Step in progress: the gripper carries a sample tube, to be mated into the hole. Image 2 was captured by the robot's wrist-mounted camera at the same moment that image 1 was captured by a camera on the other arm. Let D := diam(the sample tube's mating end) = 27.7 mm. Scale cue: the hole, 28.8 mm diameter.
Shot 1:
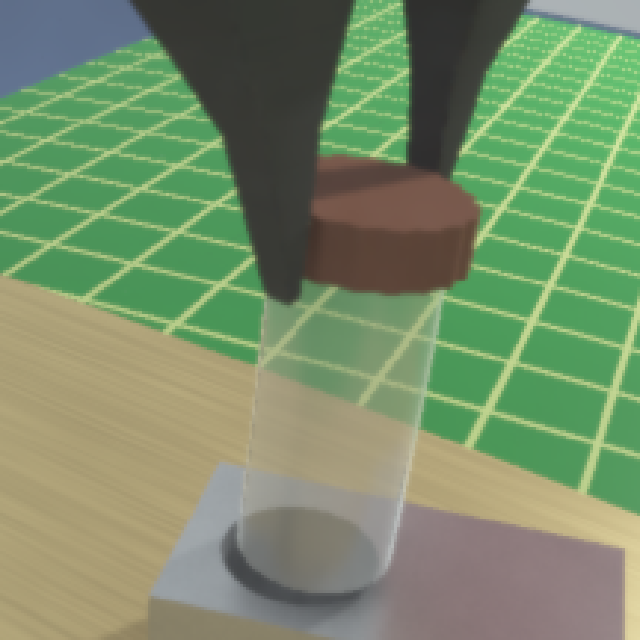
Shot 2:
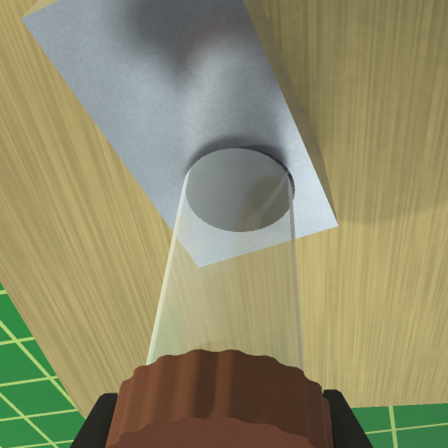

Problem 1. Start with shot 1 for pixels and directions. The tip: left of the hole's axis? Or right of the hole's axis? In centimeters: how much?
0.23 cm right
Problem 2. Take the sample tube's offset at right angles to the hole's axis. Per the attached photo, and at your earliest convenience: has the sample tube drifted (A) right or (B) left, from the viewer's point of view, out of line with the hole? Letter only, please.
A
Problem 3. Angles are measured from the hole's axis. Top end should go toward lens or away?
toward
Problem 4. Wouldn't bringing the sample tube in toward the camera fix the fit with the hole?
No
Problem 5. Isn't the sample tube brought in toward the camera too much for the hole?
Yes
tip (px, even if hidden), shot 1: (313, 548)
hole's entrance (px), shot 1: (300, 553)
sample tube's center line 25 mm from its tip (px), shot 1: (333, 428)
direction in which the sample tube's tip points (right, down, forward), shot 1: [-0.05, 0.84, 0.54]
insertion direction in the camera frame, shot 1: [-0.02, 0.83, 0.56]
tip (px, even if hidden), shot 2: (237, 190)
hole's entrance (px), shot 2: (240, 192)
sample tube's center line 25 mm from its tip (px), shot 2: (232, 263)
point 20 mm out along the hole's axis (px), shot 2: (240, 247)
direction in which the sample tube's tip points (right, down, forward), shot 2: [0.03, -0.61, 0.79]
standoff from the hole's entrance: 0.20 cm
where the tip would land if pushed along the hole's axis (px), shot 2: (237, 185)
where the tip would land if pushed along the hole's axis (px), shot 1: (312, 557)
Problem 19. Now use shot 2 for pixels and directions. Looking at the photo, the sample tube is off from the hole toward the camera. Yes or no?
Yes
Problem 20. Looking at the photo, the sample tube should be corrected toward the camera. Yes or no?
No
